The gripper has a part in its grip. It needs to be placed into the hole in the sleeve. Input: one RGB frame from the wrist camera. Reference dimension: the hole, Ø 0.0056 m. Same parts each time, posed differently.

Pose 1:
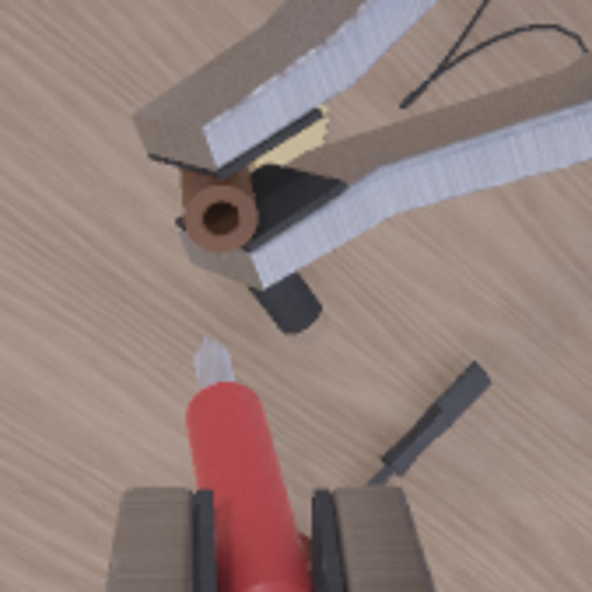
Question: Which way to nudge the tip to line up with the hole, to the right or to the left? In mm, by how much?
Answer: right, 4 mm

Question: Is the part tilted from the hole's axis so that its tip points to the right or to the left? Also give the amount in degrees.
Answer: left, 3°

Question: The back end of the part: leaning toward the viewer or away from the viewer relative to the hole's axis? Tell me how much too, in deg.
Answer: toward, 2°

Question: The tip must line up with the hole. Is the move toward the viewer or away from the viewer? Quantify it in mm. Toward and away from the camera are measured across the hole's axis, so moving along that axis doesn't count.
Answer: away, 5 mm
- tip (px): [207, 337]
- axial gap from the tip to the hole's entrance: 49 mm

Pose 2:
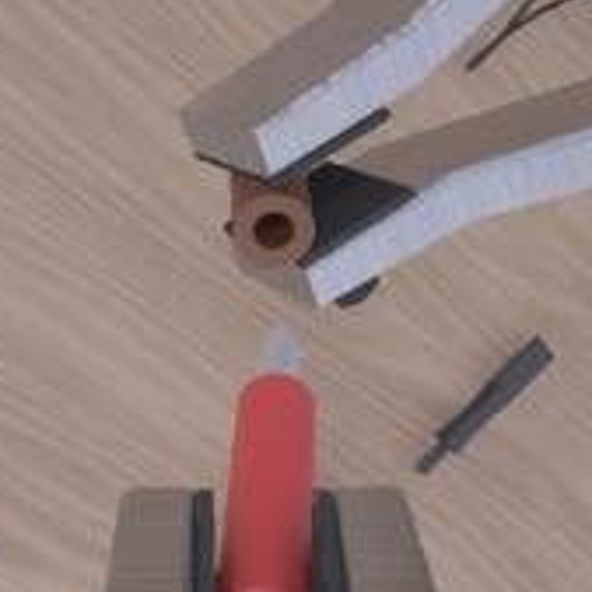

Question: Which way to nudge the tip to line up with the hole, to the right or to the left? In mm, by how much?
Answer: 0 mm

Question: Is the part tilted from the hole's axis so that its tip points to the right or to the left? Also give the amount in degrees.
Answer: right, 5°

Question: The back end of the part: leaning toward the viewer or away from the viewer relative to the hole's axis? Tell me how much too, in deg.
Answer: toward, 3°

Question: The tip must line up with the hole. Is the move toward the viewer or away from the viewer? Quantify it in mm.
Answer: 0 mm
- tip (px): [282, 323]
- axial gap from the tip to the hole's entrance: 26 mm

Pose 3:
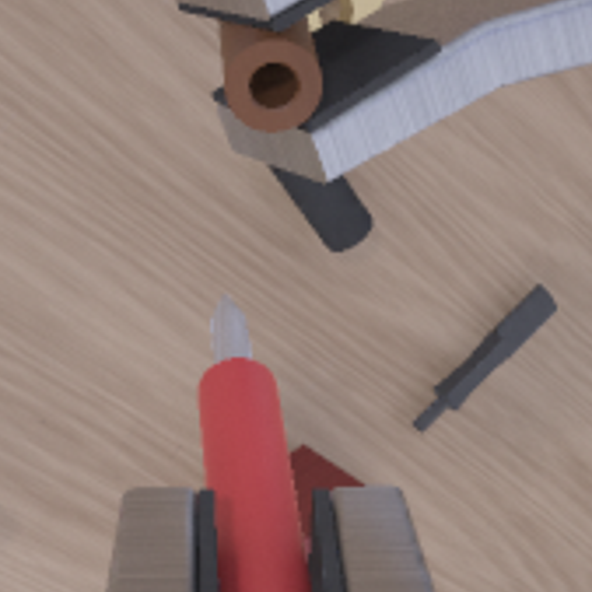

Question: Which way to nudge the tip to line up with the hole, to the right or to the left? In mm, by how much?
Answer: right, 9 mm

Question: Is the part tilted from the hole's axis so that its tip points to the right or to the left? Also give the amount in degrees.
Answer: left, 1°

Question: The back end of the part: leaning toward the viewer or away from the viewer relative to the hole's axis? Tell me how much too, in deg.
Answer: away, 1°

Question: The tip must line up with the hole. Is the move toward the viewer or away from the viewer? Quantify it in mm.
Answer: toward, 26 mm
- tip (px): [224, 295]
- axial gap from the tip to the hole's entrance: 2 mm

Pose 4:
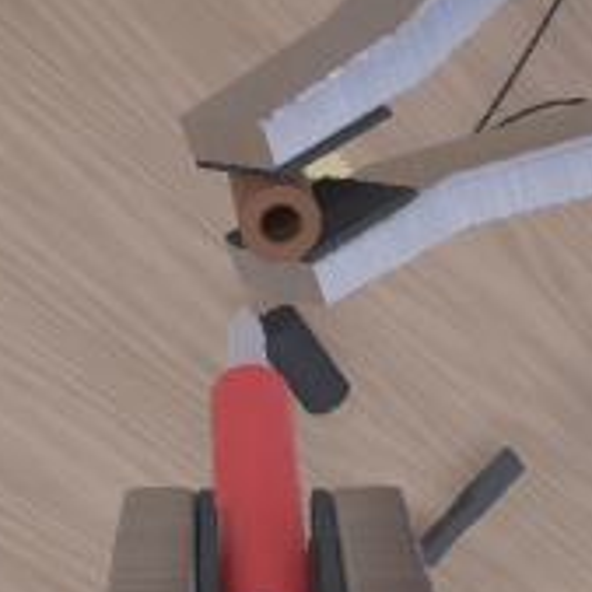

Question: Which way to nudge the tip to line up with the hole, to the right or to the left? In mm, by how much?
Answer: right, 7 mm

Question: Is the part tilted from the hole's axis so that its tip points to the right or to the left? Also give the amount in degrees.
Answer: right, 4°

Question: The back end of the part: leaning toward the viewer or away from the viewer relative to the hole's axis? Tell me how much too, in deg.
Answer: away, 6°
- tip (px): [243, 306]
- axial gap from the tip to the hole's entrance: 26 mm

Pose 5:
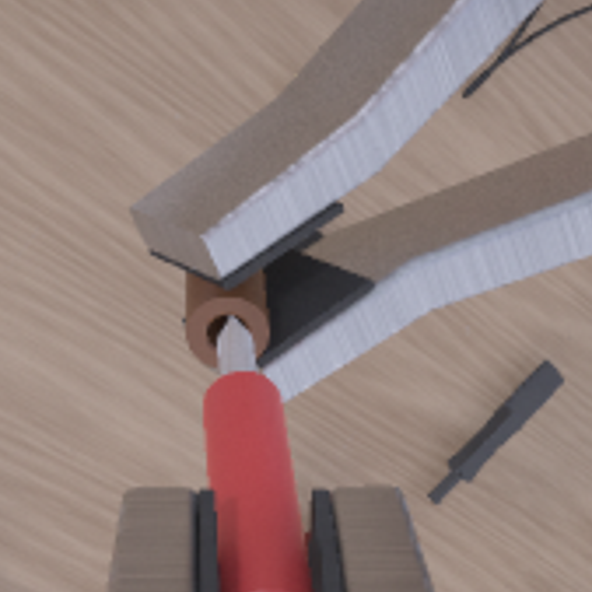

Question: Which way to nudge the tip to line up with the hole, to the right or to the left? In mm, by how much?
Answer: left, 1 mm

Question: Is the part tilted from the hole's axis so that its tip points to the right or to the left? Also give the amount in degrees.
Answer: left, 2°

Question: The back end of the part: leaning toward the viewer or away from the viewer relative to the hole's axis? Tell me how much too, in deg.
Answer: toward, 2°

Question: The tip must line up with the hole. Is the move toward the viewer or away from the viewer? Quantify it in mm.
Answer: away, 10 mm
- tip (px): [232, 319]
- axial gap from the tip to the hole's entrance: 14 mm

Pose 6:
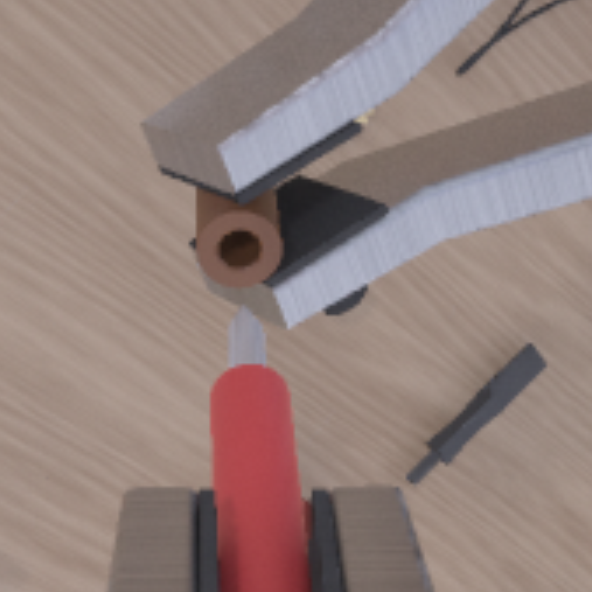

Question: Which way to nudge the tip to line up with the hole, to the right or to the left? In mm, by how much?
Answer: 0 mm

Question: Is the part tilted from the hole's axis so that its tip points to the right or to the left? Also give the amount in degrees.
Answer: 0°

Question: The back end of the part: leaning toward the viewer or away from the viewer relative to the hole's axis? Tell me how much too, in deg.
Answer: 0°

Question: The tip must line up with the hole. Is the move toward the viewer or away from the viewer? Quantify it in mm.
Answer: 0 mm
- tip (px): [243, 306]
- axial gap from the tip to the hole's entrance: 16 mm
